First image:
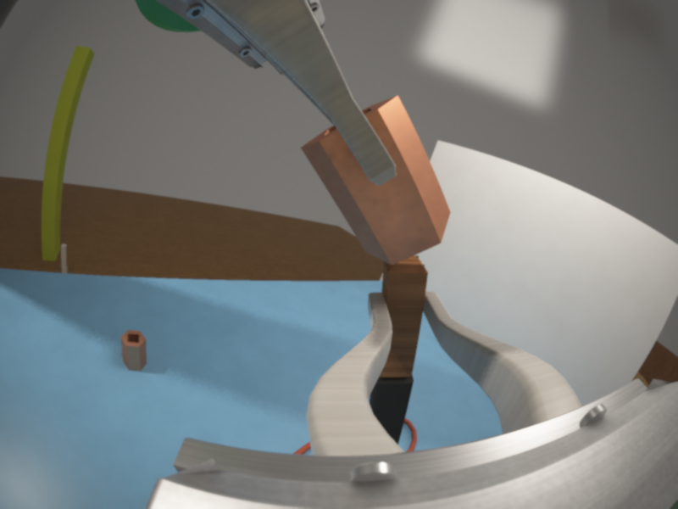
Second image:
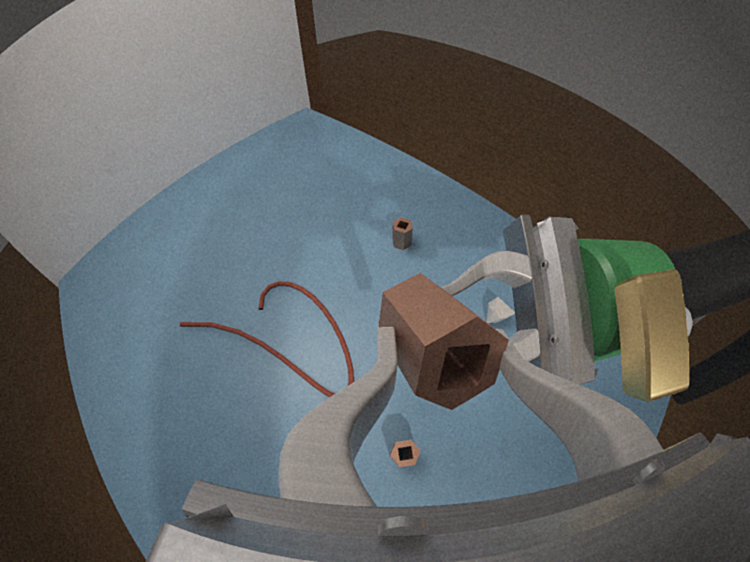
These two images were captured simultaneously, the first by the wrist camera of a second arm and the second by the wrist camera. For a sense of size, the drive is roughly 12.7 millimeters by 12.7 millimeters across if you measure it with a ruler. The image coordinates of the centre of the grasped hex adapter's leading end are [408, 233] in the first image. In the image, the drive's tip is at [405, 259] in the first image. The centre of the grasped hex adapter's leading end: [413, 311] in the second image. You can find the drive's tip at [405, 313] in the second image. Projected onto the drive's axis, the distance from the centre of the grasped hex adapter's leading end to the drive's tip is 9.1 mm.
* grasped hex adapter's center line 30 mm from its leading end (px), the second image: [452, 354]
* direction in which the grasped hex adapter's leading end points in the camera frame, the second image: [-0.24, -0.31, 0.92]
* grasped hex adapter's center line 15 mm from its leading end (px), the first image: [387, 190]
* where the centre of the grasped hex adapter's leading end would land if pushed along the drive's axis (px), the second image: [410, 313]
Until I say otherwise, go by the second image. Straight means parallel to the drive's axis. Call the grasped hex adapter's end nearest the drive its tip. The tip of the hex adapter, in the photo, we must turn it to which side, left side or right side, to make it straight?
right
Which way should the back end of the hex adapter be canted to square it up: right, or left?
It should be canted left.
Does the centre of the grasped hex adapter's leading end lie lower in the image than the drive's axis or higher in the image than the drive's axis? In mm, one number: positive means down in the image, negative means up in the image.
0.1
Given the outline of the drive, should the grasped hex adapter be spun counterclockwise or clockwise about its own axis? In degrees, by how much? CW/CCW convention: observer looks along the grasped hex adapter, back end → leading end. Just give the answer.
counterclockwise, 2 deg
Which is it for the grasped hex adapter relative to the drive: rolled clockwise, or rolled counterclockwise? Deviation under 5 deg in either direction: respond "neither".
neither
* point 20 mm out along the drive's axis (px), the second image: [412, 307]
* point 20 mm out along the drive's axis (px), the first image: [409, 196]
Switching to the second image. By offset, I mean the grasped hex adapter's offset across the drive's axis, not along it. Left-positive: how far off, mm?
-2.0 mm
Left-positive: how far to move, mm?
2.0 mm
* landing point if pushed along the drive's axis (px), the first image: [406, 261]
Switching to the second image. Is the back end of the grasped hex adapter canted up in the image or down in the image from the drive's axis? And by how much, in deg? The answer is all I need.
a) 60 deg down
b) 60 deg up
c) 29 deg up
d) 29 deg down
d
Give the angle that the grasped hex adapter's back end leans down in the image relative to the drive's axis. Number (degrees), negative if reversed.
29
